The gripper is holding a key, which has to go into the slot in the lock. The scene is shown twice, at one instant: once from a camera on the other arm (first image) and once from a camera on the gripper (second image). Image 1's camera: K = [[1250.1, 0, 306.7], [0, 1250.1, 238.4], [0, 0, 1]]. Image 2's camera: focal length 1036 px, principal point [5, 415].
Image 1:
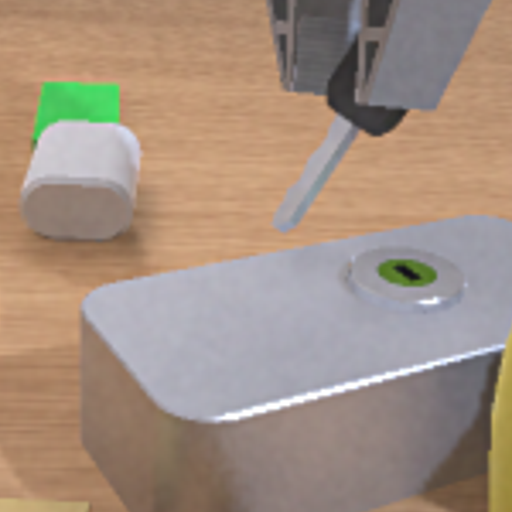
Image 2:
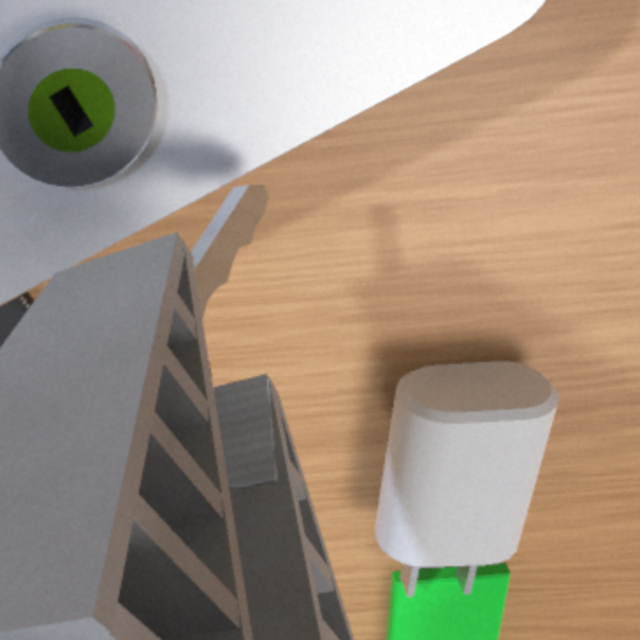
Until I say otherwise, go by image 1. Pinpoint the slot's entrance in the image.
[407, 272]
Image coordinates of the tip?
[277, 228]
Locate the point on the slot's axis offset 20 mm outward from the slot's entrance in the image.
[418, 185]
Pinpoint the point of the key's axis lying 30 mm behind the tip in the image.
[354, 113]
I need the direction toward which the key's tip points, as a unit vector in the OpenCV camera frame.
[-0.56, 0.82, 0.11]
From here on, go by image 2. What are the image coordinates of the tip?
[258, 191]
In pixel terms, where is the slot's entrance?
[71, 111]
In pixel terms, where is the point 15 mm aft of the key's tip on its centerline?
[215, 258]
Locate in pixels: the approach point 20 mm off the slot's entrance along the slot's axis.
[72, 172]
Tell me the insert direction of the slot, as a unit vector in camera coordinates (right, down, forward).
[0.04, -0.63, 0.78]
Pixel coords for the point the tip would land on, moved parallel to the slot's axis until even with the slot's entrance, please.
[256, 184]
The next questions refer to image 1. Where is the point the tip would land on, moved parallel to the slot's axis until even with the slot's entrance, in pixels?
[276, 237]
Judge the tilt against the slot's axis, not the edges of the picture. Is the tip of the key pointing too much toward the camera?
Yes
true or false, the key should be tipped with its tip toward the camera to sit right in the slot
false
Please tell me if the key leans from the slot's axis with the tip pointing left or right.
Left
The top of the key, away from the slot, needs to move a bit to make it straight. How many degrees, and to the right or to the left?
28.0° to the left
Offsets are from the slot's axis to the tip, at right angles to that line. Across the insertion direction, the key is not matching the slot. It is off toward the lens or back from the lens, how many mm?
Back from the lens, 10.2 mm.
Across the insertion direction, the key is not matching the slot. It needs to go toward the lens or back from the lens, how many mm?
Toward the lens, 10.2 mm.
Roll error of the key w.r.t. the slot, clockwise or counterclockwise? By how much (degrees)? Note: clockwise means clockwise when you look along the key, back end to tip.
Clockwise, 2.2°
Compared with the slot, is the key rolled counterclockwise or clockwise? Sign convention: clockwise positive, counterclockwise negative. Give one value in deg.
+2.2
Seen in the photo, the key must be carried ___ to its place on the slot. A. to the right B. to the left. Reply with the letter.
A
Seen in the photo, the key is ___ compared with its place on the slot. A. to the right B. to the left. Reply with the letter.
B
